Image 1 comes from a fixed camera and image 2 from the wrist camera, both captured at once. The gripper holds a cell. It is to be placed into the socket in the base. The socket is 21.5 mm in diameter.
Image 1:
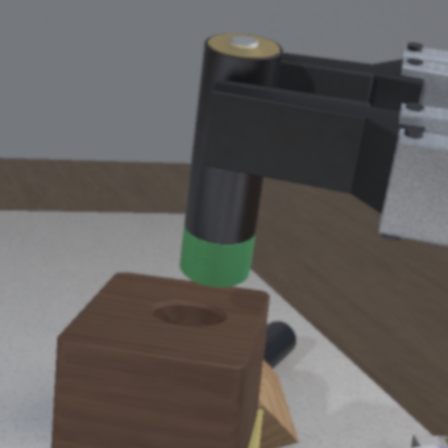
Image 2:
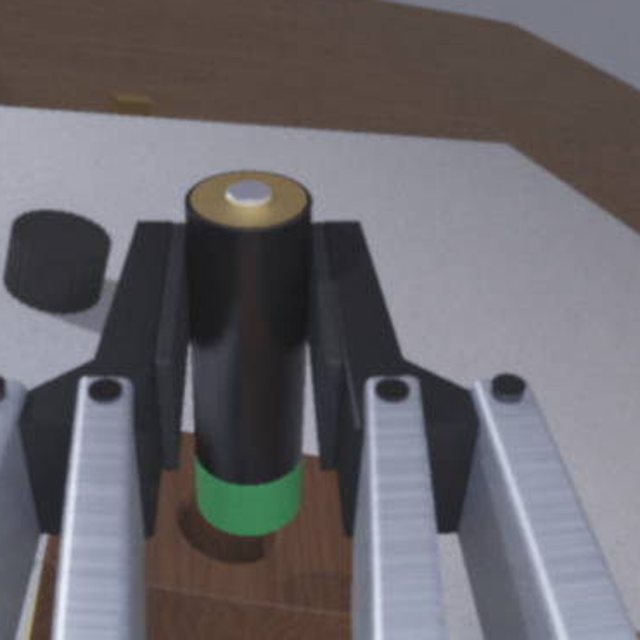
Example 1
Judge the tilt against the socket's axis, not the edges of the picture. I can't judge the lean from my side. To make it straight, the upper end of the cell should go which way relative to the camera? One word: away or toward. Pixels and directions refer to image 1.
away

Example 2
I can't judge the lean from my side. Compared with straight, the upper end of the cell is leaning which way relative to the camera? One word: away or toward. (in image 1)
toward

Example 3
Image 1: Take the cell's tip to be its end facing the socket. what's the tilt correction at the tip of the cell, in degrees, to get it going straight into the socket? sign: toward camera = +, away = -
+15°

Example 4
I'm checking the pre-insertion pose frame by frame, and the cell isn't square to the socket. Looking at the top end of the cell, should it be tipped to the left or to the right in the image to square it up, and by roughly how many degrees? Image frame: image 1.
To the left, about 2°

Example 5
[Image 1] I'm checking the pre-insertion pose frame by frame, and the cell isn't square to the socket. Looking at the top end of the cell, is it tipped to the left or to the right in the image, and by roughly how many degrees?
To the right, about 2°

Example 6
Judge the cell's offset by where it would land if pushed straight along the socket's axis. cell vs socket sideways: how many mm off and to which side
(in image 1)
7 mm, right
